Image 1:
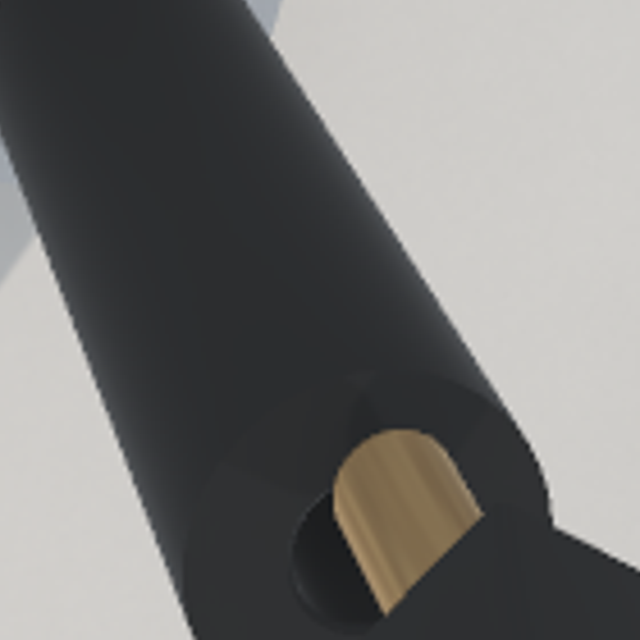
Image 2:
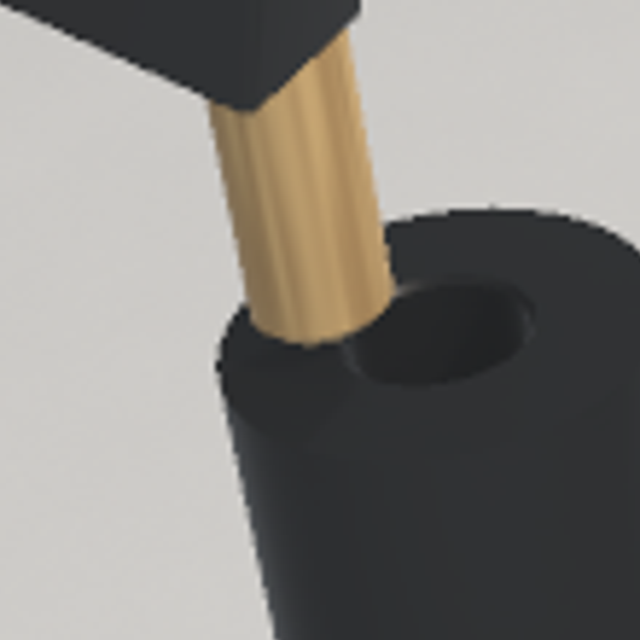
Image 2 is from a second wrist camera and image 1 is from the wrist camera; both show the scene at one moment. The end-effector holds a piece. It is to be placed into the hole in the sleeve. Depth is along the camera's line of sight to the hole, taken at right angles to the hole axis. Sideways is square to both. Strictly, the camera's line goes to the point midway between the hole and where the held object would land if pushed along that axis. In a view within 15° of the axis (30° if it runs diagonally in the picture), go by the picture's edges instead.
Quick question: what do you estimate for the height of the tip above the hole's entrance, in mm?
1.1 mm

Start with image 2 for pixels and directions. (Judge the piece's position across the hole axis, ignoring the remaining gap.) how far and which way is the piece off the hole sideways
3.9 mm left

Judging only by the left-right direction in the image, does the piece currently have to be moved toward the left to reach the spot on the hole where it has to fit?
No

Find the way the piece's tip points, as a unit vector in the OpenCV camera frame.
[0.26, 0.76, 0.59]

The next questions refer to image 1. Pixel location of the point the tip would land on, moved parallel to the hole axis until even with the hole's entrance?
(380, 464)

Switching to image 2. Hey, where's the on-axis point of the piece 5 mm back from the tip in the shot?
(301, 197)

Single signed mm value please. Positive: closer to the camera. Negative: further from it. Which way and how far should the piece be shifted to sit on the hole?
0.7

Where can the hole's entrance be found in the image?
(436, 329)

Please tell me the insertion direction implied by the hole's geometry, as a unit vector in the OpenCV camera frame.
[0.26, 0.76, 0.59]

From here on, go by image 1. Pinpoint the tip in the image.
(389, 480)

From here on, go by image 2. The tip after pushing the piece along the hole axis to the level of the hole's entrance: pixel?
(328, 339)

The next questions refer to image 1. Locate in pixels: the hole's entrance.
(369, 554)

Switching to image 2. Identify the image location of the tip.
(323, 314)

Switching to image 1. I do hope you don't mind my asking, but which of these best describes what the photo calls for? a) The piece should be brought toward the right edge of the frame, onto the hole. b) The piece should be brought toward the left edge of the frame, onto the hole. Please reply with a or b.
b

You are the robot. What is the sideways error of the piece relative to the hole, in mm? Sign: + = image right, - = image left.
+2.1 mm
